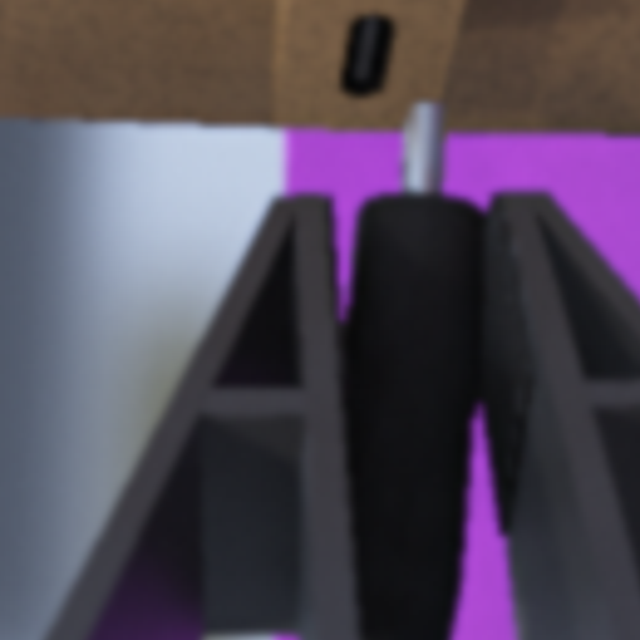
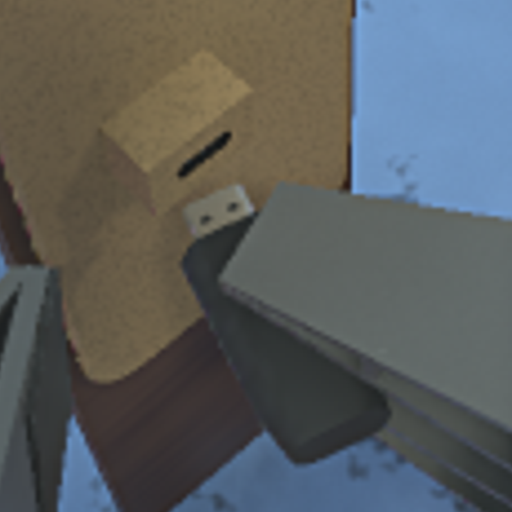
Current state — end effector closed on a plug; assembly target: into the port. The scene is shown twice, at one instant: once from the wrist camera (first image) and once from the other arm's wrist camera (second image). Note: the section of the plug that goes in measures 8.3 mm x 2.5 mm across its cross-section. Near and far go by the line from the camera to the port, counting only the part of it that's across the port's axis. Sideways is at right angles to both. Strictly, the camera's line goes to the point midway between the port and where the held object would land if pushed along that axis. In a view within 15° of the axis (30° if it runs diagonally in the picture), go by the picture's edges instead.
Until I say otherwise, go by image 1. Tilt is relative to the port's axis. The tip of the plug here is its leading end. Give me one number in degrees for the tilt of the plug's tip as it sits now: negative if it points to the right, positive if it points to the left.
-8°
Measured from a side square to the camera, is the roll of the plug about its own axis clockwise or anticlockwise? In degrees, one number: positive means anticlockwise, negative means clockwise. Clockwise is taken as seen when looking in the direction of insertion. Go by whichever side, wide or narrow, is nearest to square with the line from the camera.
-4
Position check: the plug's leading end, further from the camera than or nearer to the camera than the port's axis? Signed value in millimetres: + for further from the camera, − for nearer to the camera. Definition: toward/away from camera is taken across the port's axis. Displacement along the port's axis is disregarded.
3
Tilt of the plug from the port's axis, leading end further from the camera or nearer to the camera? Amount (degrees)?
Nearer, 17 degrees
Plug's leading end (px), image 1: [426, 119]
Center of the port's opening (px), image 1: [367, 57]
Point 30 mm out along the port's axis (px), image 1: [392, 468]
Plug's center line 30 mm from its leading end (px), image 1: [391, 570]
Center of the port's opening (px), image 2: [204, 155]
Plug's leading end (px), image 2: [210, 199]
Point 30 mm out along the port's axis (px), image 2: [377, 310]
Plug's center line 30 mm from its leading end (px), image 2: [315, 390]
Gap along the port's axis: 3 mm
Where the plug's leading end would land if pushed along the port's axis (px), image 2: [193, 182]
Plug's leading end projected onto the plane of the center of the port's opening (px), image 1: [422, 79]
